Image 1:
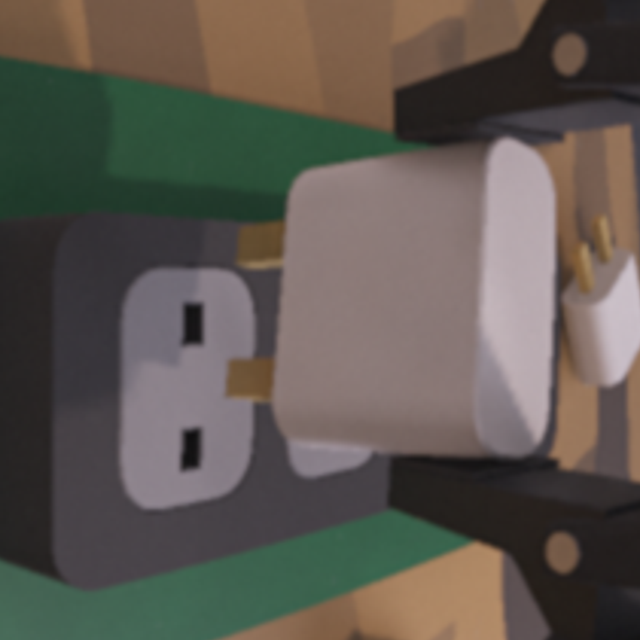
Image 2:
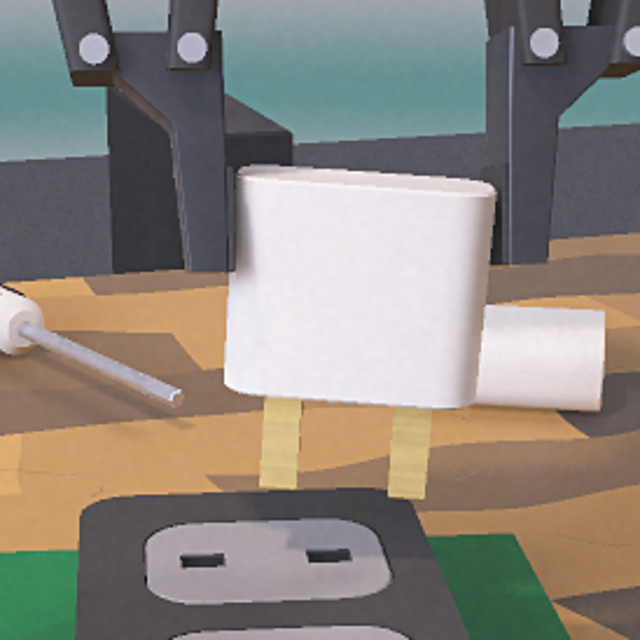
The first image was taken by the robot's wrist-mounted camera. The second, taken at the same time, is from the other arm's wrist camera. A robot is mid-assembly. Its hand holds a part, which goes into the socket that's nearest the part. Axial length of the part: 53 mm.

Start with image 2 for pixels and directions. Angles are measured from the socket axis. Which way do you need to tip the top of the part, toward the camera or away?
toward
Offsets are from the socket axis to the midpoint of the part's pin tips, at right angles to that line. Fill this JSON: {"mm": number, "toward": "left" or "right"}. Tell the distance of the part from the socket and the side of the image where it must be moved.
{"mm": 13.0, "toward": "left"}
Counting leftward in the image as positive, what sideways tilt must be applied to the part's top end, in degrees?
3°
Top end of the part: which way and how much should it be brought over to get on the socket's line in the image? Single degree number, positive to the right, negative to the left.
-3°
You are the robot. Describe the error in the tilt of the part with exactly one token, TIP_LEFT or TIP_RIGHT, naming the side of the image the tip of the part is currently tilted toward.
TIP_LEFT
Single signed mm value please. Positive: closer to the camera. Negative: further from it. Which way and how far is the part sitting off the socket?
-2.5
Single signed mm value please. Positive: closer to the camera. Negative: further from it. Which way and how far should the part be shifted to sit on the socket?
2.5
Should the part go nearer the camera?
Yes
